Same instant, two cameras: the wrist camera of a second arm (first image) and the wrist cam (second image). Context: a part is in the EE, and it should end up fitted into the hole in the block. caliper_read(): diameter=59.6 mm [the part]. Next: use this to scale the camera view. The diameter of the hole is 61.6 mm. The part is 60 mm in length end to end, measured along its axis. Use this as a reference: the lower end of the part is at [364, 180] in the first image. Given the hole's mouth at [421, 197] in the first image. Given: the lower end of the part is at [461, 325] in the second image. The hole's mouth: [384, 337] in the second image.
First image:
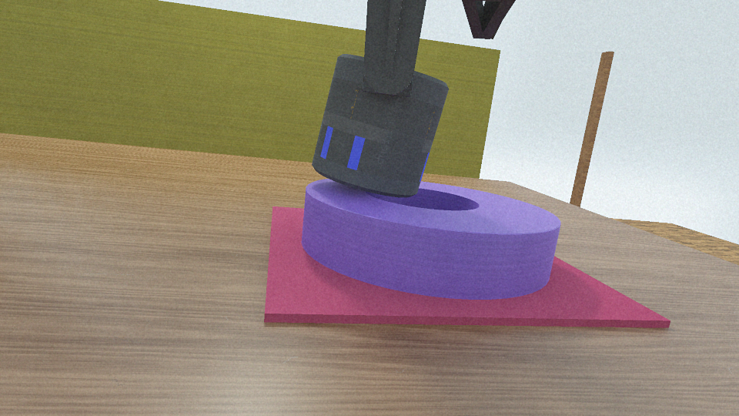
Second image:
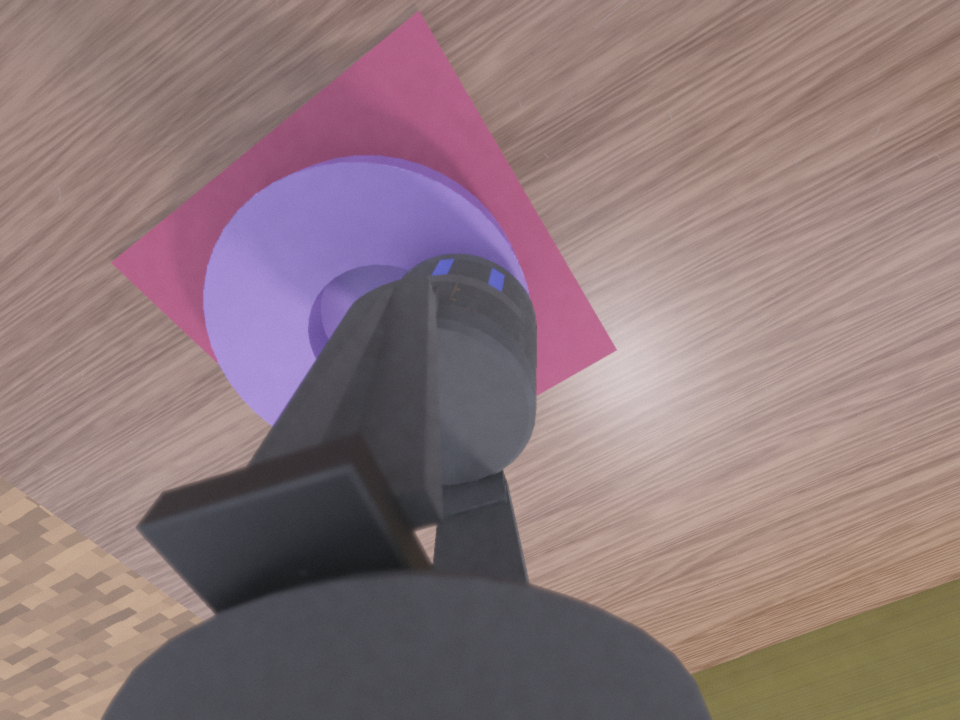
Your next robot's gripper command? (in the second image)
Swing the part's tail end 8° to the right and 3° nearer to the camera, pivoting on its leading end. Shift the part 30 mm to the left and 13 mm further from the camera. Then slide it straight in.
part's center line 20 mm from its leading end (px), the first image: [373, 145]
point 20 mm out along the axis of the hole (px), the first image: [426, 160]
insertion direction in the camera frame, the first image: [-0.11, 0.97, 0.22]
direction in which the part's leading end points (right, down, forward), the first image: [-0.26, 0.94, 0.24]
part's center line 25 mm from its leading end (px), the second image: [451, 355]
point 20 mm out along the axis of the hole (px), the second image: [378, 360]
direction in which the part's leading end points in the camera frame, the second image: [0.11, -0.49, 0.87]
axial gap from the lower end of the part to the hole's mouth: 4 mm
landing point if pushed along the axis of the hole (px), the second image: [461, 320]
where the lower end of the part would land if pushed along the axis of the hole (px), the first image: [363, 188]
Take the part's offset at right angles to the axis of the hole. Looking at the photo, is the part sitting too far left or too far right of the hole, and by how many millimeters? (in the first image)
Too far left, 32 mm
